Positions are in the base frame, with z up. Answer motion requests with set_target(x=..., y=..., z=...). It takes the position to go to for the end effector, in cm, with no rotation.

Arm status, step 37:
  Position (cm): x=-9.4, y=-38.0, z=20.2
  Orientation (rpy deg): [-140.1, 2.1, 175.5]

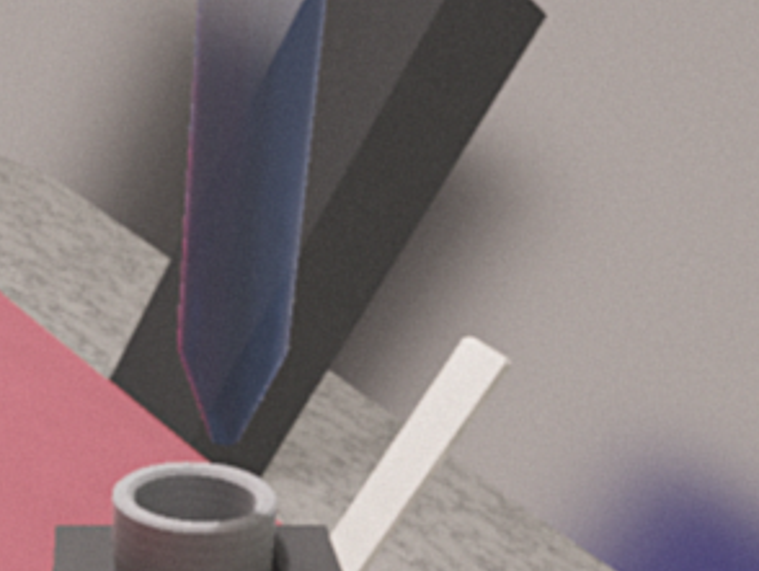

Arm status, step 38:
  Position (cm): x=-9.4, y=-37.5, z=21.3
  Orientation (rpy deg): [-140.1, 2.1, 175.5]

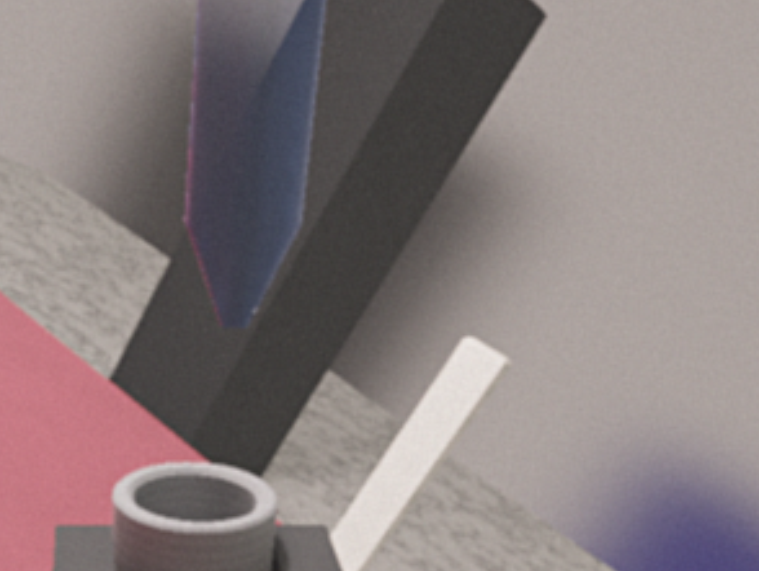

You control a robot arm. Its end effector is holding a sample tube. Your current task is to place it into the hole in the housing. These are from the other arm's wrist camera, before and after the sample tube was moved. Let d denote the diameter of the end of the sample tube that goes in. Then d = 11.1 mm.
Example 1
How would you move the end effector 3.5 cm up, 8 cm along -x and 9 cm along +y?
set_target(x=-17.4, y=-28.5, z=24.8)

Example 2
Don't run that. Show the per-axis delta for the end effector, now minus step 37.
x=0.0, y=0.5, z=1.1
